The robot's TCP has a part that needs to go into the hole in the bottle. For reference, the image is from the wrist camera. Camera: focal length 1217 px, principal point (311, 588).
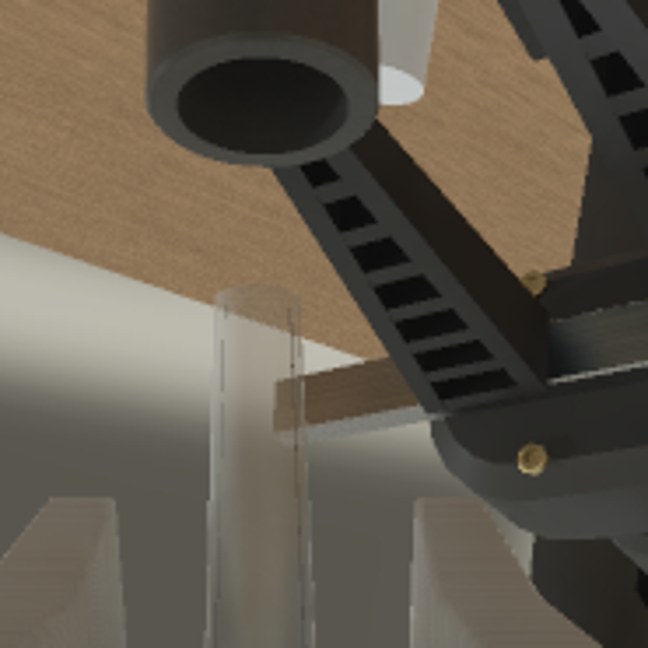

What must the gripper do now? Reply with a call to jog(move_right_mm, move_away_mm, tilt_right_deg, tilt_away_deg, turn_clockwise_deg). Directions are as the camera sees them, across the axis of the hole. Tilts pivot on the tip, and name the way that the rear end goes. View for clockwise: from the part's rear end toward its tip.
jog(0.5, -9.5, -1, -1, 0)
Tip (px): (257, 301)
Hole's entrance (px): (263, 109)
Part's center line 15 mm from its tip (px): (258, 471)
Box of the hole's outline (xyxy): [176, 57, 348, 154]
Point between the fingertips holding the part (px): (267, 616)
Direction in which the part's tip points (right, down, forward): [-0.01, -0.99, 0.15]
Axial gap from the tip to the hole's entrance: 12 mm
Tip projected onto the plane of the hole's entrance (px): (257, 170)
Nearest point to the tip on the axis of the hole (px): (263, 251)
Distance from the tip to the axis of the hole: 10 mm
